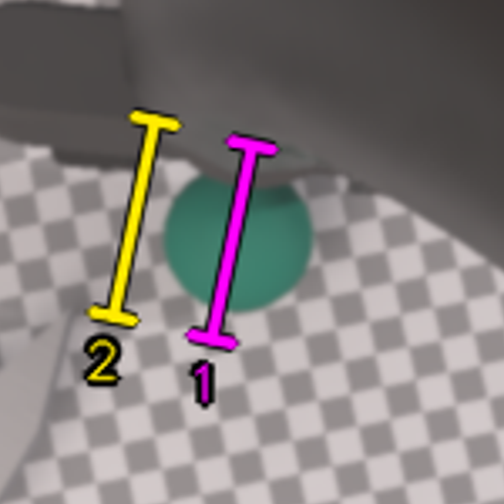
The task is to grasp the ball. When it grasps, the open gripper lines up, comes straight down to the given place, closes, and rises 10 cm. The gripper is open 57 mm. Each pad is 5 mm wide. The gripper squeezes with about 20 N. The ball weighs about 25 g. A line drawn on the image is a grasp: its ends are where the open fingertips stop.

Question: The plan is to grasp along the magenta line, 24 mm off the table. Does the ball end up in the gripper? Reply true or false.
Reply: true
